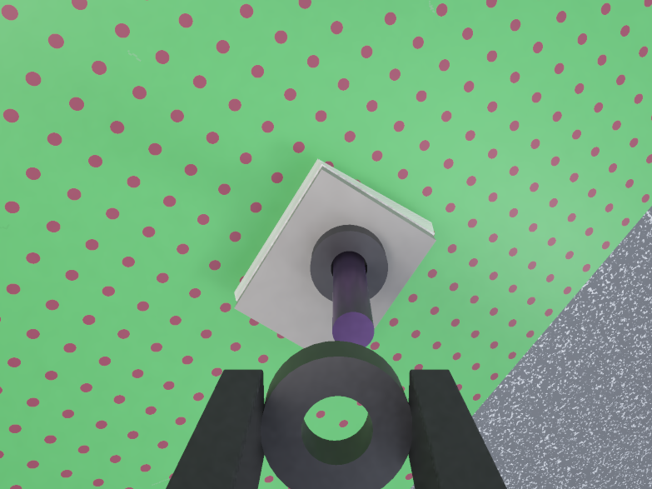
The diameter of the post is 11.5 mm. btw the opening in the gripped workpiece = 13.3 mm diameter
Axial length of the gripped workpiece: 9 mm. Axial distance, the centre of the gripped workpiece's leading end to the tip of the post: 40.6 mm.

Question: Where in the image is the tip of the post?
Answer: [353, 331]
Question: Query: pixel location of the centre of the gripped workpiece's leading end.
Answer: [335, 408]
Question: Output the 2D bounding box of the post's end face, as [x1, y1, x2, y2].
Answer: [332, 312, 374, 350]
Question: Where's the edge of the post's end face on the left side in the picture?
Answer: [332, 332]
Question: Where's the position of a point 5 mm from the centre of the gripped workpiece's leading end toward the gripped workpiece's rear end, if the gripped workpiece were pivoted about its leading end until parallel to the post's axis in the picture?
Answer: [335, 423]
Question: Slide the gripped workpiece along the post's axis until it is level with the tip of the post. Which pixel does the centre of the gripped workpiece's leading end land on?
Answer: [335, 322]
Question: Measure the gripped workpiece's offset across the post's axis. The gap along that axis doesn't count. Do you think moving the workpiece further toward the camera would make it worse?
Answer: Yes
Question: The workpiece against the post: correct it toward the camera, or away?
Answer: away
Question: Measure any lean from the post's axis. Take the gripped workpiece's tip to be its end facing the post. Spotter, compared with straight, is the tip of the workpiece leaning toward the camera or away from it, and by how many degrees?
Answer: Away from the camera, 8°
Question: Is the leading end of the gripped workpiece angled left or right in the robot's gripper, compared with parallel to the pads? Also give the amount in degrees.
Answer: Left, 2 degrees
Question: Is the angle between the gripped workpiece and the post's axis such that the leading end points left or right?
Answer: Left
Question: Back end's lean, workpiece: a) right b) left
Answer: a
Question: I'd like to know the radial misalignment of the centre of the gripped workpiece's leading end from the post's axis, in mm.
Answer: 5 mm
